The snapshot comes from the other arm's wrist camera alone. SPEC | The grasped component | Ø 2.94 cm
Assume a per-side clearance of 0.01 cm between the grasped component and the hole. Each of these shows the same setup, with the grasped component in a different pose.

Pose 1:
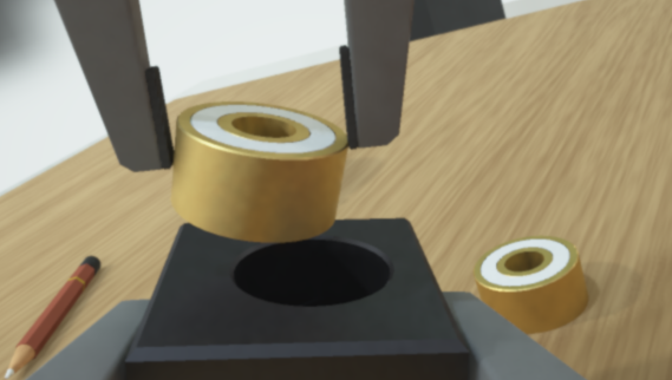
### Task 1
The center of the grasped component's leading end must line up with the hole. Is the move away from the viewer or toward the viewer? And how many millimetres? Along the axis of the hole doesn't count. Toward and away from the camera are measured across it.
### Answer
1.9 mm away
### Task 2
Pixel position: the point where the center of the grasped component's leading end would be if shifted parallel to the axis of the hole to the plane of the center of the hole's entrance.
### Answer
[257, 273]
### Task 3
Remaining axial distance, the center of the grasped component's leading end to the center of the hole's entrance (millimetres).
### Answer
13.7 mm

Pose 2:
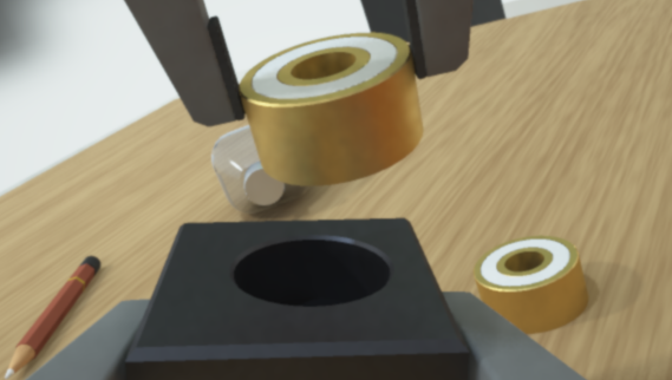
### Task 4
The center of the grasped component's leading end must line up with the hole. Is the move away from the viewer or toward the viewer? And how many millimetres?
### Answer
0.9 mm toward
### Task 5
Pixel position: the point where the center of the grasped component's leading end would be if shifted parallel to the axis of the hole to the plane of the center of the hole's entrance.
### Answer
[340, 264]
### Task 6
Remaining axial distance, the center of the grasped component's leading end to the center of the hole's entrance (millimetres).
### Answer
24.2 mm

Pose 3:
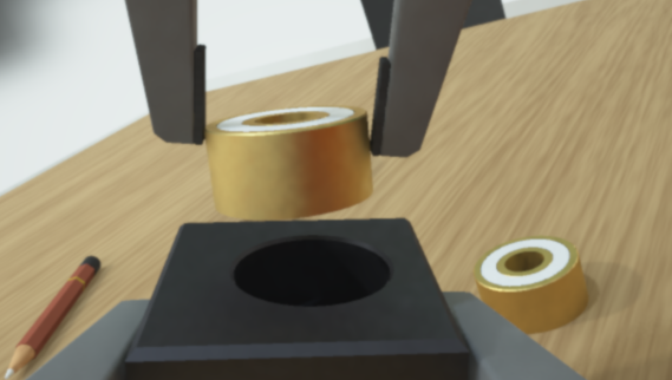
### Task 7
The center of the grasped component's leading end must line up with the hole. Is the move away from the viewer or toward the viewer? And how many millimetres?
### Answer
2.2 mm toward
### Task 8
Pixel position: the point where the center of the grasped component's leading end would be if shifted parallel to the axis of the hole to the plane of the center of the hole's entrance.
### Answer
[295, 262]
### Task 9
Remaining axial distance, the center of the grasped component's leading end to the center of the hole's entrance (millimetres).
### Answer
13.5 mm

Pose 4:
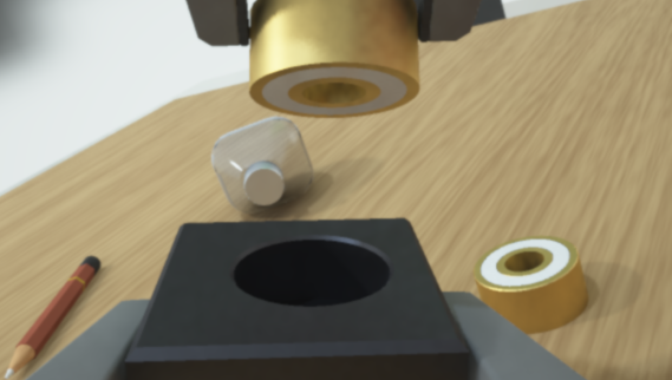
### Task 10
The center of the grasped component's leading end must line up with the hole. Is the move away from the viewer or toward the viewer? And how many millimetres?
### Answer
0.9 mm toward
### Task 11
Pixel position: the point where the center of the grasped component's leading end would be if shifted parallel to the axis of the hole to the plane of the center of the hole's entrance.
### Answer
[334, 264]
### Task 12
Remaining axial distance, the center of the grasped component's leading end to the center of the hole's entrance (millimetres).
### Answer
32.7 mm

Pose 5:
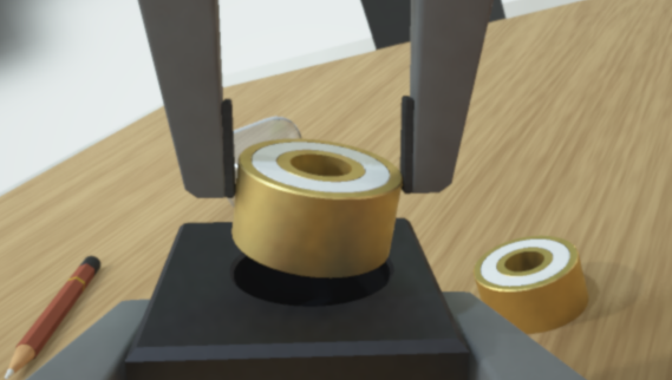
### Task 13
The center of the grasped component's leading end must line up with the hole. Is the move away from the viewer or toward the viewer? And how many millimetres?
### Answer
0.0 mm
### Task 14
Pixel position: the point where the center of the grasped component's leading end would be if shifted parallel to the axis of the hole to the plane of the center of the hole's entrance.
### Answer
[311, 266]
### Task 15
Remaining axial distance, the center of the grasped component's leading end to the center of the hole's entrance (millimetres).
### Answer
5.9 mm

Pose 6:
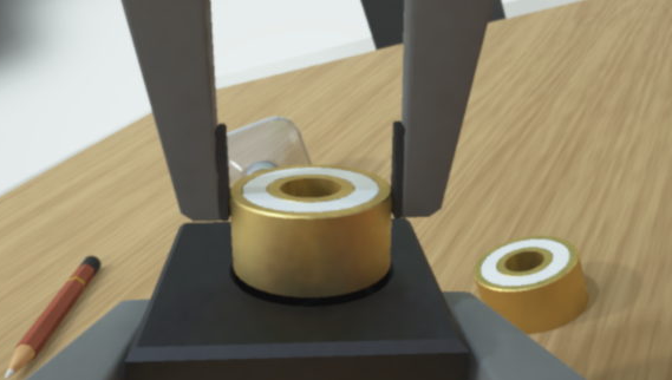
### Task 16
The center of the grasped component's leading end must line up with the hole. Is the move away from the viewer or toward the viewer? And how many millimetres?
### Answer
0.0 mm
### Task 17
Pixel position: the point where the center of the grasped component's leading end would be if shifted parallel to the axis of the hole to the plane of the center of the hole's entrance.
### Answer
[311, 266]
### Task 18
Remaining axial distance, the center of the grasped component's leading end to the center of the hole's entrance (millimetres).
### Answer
1.3 mm

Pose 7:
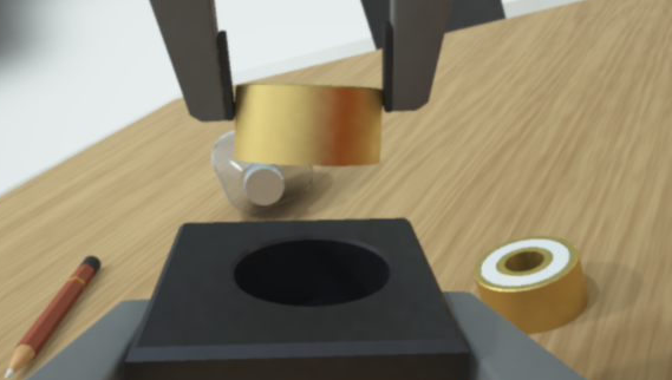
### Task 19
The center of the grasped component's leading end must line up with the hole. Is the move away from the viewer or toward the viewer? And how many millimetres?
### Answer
15.7 mm toward
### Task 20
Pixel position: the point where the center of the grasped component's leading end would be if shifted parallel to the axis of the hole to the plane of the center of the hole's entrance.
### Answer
[308, 234]
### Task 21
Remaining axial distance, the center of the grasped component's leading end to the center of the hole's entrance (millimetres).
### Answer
16.4 mm
